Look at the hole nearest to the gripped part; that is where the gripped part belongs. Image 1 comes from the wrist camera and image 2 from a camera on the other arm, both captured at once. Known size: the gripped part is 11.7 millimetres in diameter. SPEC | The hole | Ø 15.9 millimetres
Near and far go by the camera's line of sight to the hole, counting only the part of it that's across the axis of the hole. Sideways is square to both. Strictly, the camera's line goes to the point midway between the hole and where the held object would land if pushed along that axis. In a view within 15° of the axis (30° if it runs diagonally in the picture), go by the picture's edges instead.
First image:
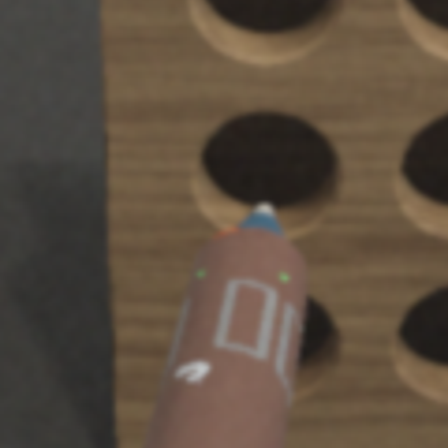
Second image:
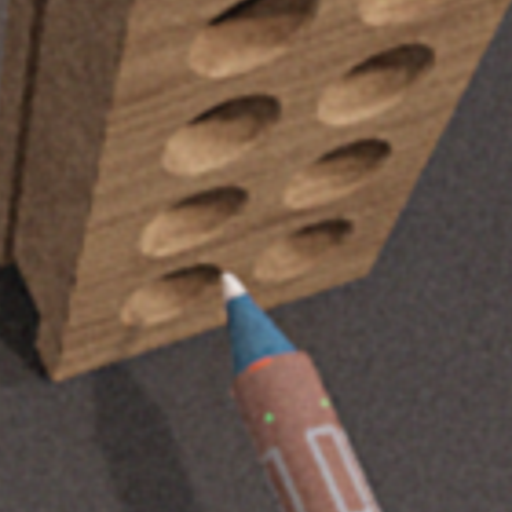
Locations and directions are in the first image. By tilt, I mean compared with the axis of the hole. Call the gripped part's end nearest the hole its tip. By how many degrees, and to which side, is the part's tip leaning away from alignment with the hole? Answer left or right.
4 degrees, right
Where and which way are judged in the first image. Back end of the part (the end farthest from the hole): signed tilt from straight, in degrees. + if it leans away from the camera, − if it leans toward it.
-2°
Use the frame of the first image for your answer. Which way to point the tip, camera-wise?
Toward the camera.
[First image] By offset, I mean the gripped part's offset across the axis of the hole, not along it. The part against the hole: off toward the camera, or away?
toward the camera
